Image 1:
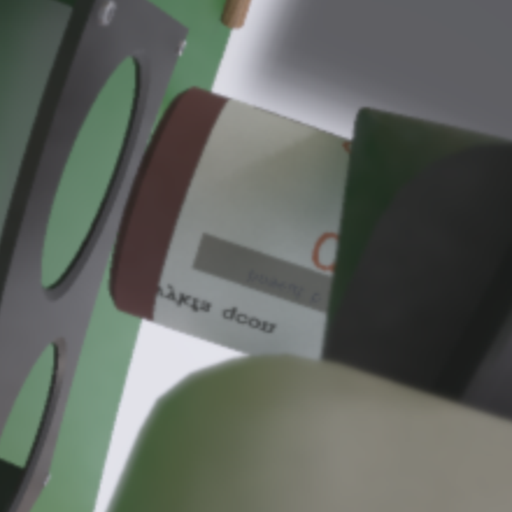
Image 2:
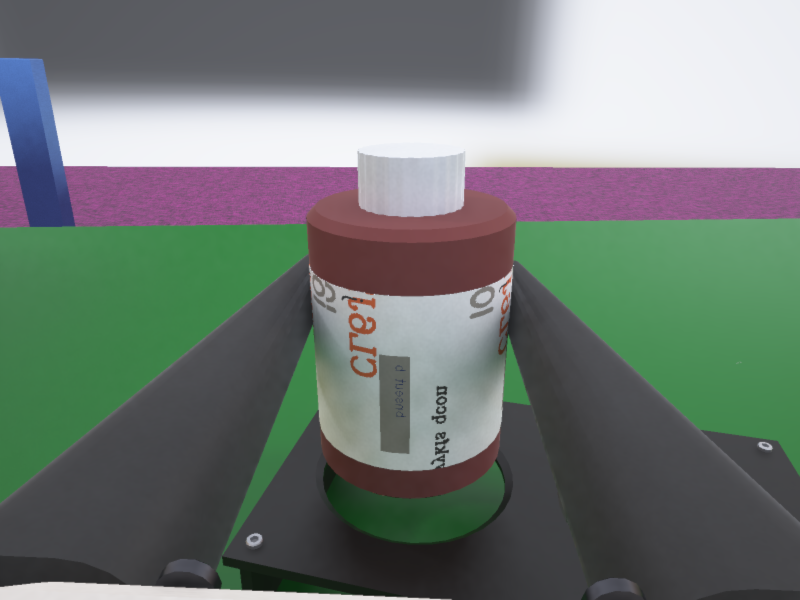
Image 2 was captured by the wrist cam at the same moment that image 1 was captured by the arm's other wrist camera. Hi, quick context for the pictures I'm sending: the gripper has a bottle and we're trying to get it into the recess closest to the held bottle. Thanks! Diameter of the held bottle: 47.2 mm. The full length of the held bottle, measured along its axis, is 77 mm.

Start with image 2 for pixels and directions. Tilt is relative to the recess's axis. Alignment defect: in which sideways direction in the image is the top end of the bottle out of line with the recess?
Left
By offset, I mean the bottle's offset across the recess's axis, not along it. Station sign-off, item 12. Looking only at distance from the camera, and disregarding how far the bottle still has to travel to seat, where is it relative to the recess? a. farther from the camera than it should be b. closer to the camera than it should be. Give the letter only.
b
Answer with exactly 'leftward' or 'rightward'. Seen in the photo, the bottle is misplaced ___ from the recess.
leftward
